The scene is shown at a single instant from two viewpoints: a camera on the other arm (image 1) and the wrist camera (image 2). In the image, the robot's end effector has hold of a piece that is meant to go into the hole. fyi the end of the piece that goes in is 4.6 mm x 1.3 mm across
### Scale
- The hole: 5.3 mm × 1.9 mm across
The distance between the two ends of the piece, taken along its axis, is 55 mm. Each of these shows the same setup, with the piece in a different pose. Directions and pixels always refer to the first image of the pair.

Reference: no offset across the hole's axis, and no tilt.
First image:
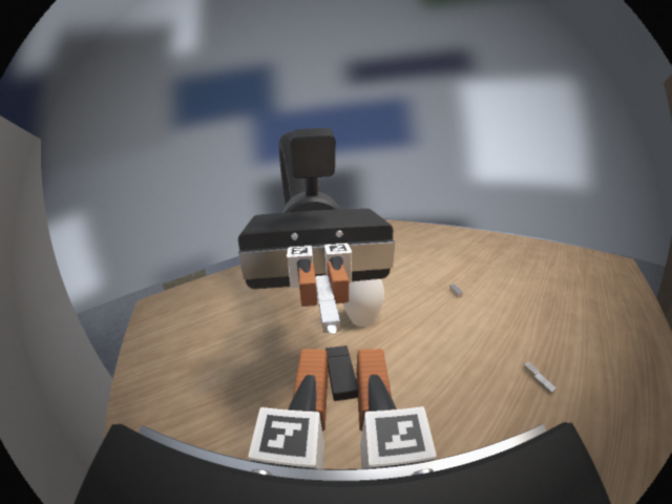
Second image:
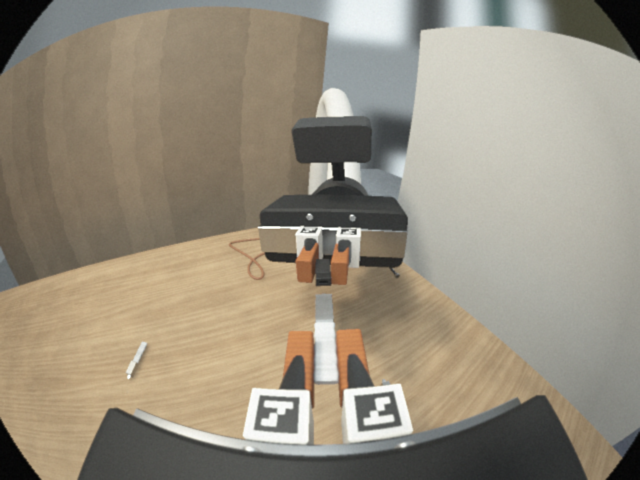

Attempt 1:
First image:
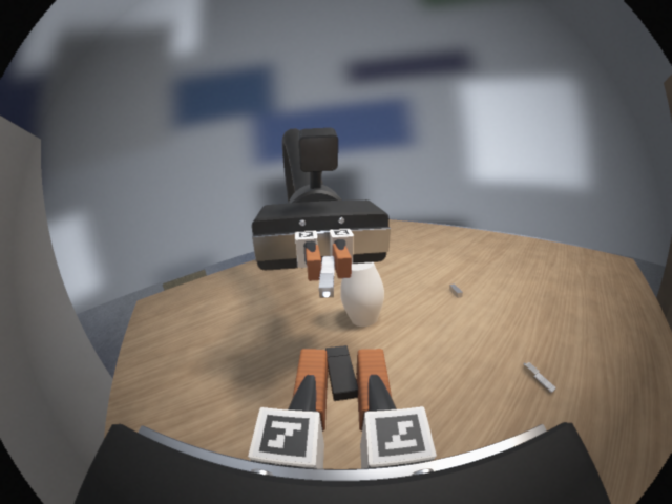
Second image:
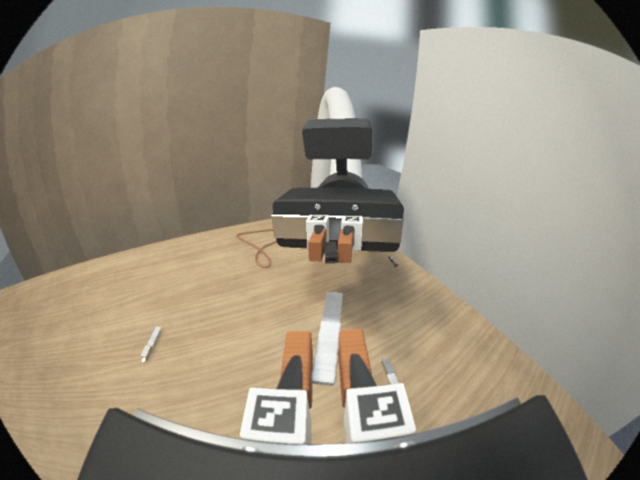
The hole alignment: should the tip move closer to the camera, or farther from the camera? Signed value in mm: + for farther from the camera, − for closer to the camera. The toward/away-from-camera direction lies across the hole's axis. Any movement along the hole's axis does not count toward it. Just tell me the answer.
2.1

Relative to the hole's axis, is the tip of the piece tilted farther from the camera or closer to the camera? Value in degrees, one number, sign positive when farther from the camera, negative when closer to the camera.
-2
